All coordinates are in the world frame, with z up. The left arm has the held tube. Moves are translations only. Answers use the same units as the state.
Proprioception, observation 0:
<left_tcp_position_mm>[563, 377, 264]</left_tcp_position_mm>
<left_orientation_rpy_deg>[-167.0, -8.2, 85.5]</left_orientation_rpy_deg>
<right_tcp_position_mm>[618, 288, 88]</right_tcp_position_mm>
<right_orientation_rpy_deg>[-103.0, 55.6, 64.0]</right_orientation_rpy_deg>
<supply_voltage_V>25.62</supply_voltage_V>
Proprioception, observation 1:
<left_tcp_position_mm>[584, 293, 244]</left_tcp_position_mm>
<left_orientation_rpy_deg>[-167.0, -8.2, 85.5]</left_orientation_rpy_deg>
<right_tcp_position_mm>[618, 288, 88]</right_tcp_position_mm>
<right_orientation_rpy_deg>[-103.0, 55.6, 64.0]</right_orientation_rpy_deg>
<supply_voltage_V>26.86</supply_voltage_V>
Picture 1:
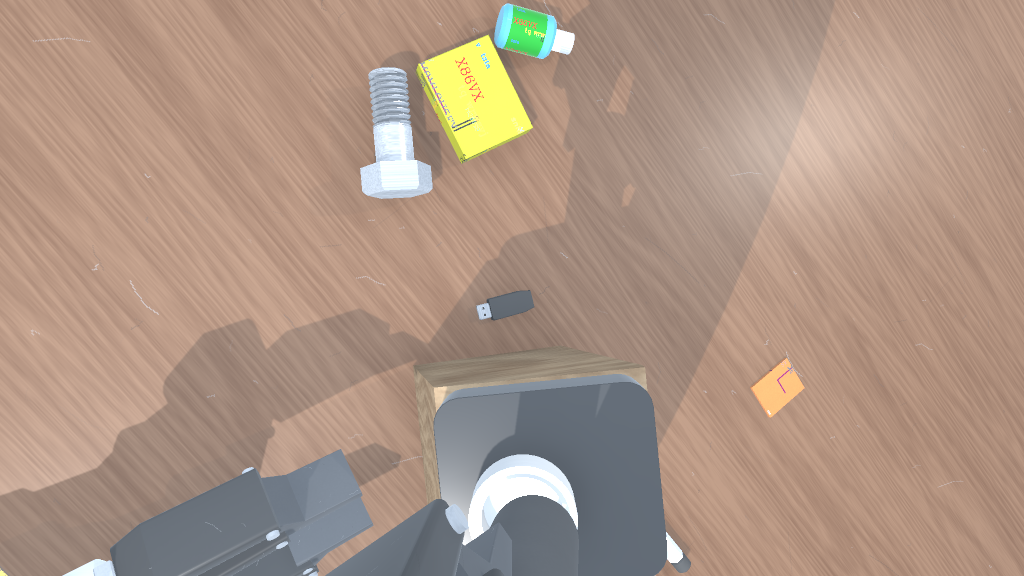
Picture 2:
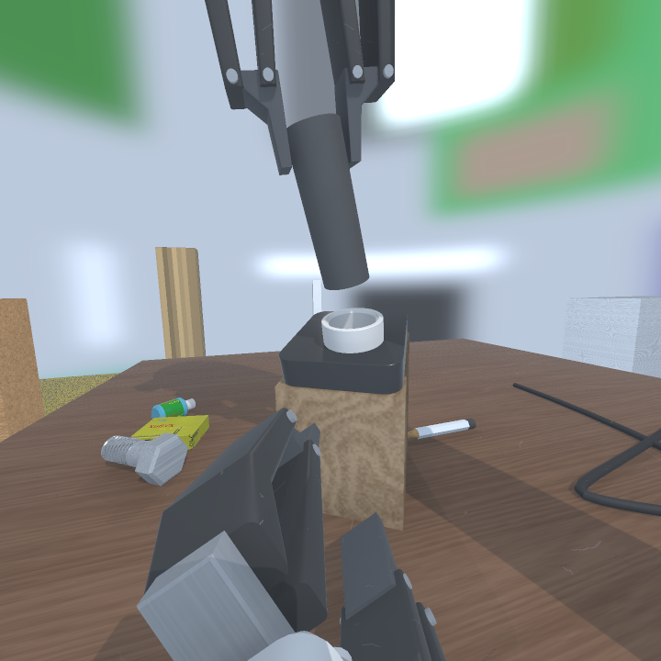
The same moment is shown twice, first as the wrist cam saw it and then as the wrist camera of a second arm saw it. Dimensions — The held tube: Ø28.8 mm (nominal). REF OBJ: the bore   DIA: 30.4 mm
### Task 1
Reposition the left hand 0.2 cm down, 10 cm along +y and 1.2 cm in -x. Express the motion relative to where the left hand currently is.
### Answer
[-12, 100, -2]
